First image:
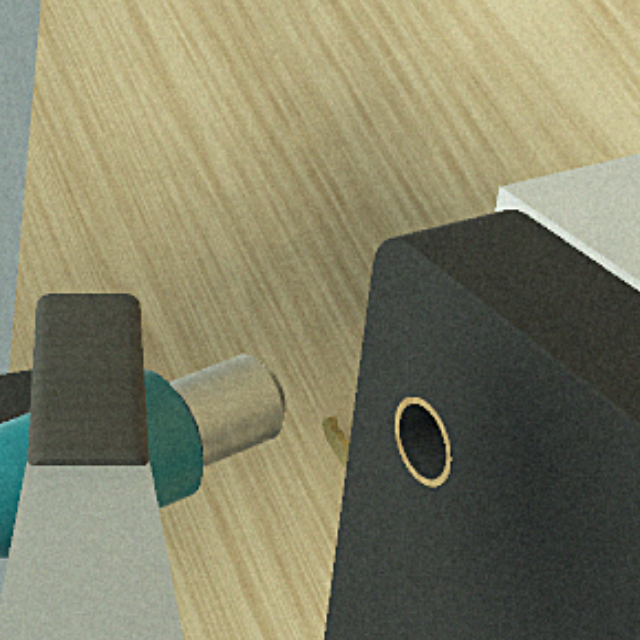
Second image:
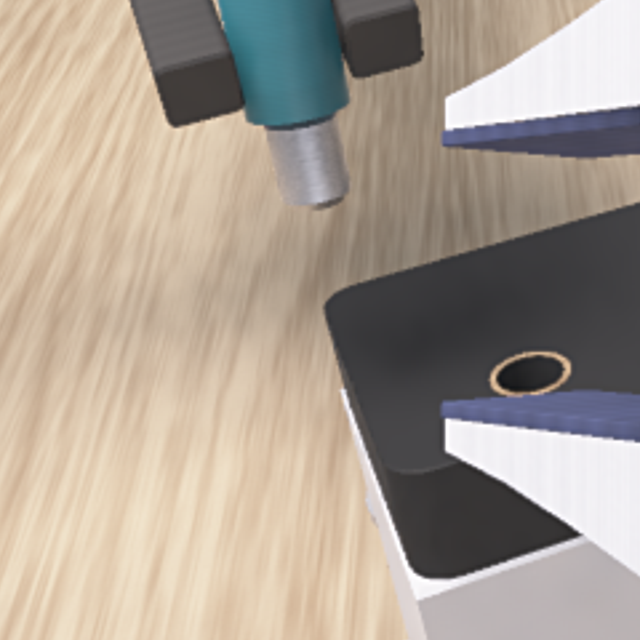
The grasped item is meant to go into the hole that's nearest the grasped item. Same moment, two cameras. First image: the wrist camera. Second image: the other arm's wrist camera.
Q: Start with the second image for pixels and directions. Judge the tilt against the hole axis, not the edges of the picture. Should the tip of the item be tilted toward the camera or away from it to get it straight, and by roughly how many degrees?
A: Away from the camera, 6°

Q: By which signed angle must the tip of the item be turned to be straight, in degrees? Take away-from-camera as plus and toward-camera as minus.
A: +6°

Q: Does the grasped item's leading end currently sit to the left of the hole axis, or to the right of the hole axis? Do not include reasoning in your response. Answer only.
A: Left

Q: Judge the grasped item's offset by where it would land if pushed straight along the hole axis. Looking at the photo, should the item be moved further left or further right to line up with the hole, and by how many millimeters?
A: Further right, 24.8 mm

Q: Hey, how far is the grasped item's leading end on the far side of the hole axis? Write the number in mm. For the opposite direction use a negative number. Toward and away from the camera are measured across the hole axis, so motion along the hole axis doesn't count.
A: 6.6

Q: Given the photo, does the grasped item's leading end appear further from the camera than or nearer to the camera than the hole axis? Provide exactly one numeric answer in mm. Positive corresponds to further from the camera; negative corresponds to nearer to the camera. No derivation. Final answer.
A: 6.6

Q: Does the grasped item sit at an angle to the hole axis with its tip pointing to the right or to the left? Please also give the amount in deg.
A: 2 deg left
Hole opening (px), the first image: (422, 441)
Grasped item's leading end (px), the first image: (266, 392)
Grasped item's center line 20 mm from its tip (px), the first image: (119, 451)
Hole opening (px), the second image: (530, 374)
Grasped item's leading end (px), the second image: (318, 202)
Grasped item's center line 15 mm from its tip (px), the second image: (296, 102)
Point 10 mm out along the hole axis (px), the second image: (519, 317)
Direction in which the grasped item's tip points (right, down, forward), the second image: [0.14, 0.92, 0.37]
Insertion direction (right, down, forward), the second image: [0.16, 0.87, 0.46]
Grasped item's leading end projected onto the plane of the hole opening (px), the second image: (368, 389)
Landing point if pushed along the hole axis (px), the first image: (494, 329)

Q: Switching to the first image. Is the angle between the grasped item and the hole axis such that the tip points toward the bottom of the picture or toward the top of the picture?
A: Up

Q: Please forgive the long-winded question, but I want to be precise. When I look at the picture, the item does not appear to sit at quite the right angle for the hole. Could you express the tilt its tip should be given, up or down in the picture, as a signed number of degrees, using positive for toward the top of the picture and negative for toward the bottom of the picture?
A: -6°

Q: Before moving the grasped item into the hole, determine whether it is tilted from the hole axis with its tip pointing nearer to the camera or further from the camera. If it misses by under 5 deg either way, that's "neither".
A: neither

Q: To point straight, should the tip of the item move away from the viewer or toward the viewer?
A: toward
